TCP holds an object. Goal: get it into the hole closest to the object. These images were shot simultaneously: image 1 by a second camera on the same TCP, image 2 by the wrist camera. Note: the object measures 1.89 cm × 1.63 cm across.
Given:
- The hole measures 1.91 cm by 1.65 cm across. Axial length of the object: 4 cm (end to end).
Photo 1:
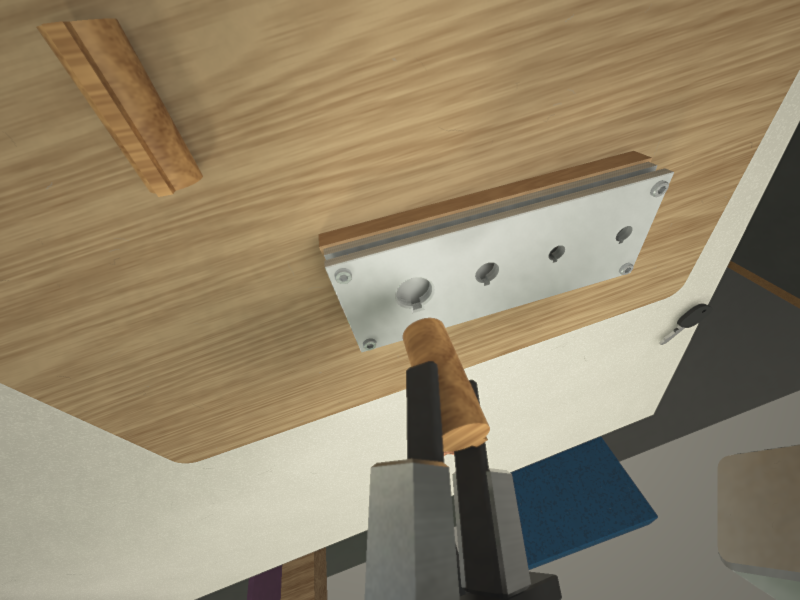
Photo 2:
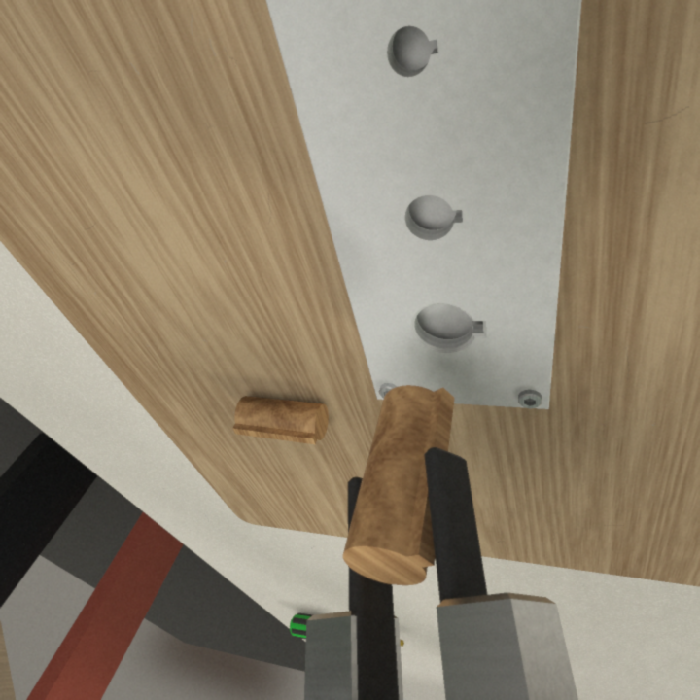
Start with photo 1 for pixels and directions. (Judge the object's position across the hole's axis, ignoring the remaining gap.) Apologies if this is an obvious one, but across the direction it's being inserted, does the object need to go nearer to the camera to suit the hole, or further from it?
further
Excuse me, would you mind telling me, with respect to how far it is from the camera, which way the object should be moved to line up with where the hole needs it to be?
Farther from the camera
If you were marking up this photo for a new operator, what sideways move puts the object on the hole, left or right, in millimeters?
Right, 2.6 mm
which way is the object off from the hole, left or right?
left
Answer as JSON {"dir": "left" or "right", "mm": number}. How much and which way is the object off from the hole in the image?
{"dir": "left", "mm": 2.6}
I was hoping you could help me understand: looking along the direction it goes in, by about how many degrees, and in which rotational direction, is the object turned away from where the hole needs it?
34° counterclockwise
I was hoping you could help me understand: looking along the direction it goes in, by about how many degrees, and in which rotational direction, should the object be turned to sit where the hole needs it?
34° clockwise
